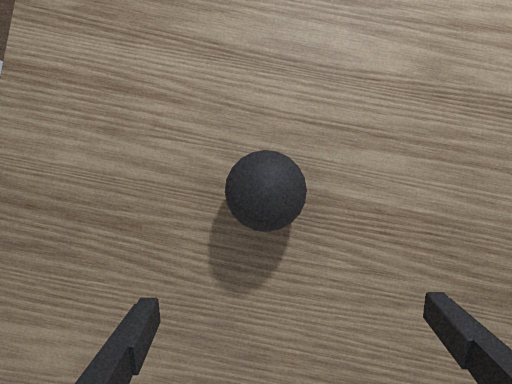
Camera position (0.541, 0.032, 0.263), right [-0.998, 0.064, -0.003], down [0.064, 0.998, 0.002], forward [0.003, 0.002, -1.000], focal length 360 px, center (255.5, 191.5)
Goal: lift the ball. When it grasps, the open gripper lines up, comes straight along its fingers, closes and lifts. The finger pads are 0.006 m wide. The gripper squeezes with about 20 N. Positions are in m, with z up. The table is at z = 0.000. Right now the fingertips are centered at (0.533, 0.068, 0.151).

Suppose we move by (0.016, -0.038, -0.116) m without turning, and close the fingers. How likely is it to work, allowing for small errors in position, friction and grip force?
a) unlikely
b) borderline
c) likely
b

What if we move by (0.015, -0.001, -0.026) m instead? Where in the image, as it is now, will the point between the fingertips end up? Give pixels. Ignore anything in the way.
(246, 285)

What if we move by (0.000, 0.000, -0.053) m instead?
(280, 269)
